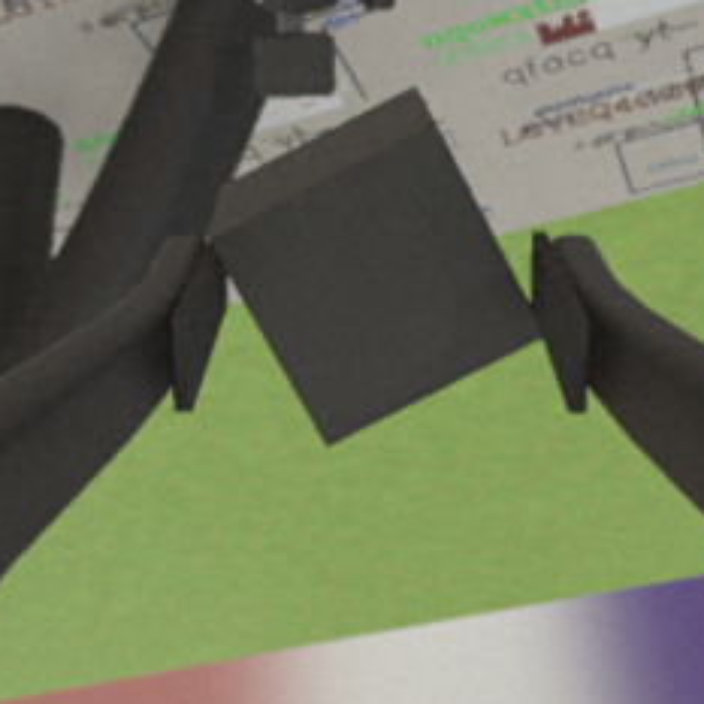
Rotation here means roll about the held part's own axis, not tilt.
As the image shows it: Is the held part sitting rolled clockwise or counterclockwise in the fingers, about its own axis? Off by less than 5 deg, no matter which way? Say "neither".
counterclockwise

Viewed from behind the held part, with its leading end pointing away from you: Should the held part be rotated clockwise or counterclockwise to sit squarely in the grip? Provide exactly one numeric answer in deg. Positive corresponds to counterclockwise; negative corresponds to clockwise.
-27

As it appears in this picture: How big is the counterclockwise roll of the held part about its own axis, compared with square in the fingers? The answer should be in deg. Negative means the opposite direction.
+27
